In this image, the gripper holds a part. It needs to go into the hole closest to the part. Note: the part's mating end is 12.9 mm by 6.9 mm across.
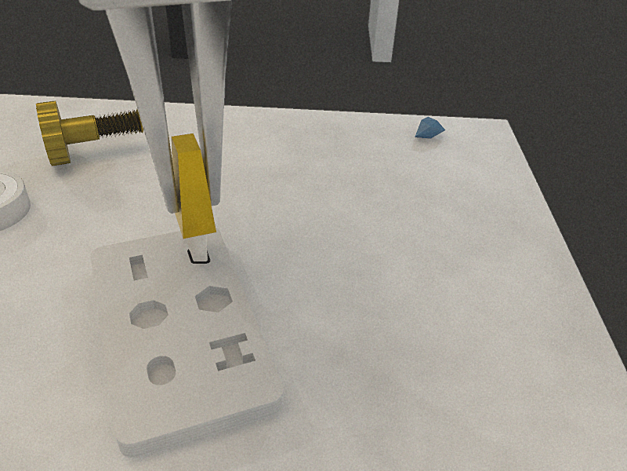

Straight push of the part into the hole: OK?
Yes. It's lined up and straight, so slide it straight in.
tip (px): [198, 254]
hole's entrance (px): [198, 254]
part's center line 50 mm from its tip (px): [188, 169]
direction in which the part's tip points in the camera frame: [-0.04, 0.77, 0.63]
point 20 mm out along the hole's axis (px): [194, 223]
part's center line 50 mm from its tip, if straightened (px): [188, 169]
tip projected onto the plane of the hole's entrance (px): [198, 254]
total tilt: 0°
